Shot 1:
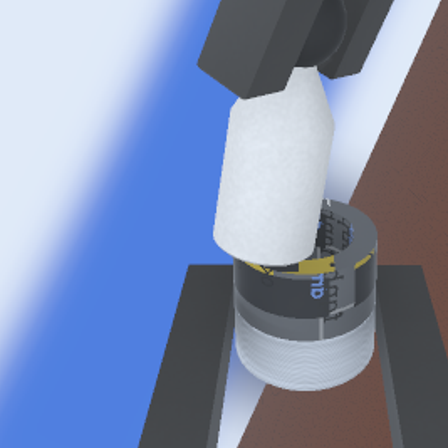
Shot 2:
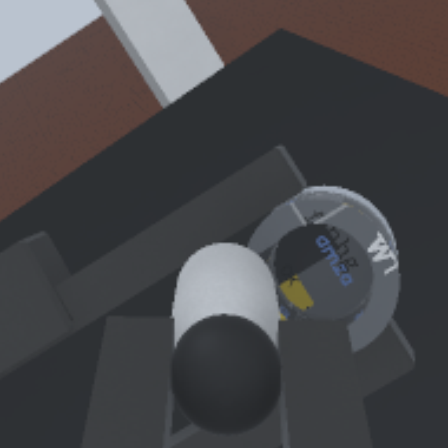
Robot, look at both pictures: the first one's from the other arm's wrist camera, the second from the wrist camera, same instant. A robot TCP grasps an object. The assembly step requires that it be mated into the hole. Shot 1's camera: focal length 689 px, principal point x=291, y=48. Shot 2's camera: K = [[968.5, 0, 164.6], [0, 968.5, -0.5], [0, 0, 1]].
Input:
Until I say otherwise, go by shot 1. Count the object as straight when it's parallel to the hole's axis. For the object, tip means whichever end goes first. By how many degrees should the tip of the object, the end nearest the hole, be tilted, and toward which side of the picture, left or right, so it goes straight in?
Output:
9° to the right

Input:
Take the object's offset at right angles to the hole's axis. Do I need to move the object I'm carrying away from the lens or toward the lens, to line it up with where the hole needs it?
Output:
I need to move it away from the lens.

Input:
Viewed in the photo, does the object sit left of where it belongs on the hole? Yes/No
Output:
Yes

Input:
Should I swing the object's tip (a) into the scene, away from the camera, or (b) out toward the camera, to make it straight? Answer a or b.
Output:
a

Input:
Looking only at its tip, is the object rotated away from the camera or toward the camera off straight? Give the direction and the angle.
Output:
Toward the camera, 5°

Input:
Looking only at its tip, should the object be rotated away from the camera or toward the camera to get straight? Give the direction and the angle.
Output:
Away from the camera, 5°
